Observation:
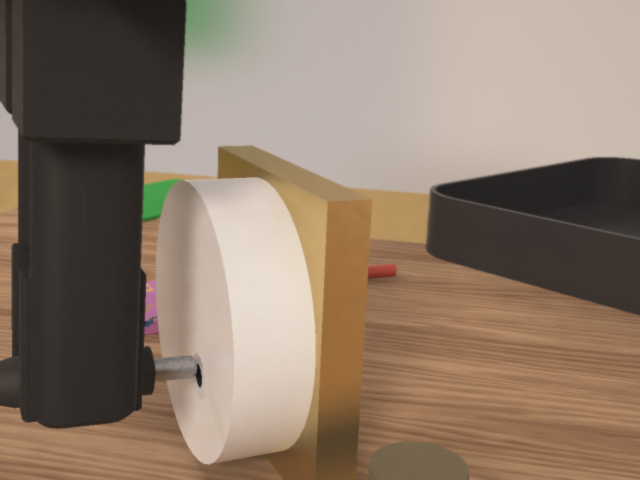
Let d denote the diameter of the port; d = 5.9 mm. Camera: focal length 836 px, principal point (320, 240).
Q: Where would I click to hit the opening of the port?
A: (198, 375)

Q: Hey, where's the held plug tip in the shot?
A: (194, 366)

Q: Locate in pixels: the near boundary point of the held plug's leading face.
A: (196, 366)

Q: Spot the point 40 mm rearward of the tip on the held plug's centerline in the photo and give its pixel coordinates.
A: (19, 381)

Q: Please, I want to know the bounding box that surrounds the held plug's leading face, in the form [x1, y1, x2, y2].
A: [192, 358, 196, 374]

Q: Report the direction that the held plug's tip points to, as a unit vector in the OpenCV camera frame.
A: [0.91, -0.02, 0.41]

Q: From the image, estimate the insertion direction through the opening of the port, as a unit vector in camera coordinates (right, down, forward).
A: [0.91, -0.07, 0.41]

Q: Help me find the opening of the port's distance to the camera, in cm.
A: 21.2 cm

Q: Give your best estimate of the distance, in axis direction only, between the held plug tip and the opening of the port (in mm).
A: 1.9 mm

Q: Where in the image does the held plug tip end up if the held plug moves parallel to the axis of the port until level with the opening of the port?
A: (202, 365)

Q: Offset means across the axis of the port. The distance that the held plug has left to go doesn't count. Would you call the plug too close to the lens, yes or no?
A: Yes

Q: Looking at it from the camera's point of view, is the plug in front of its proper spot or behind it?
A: front

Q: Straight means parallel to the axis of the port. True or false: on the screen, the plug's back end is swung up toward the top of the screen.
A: True

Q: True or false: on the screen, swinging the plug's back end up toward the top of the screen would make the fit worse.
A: True
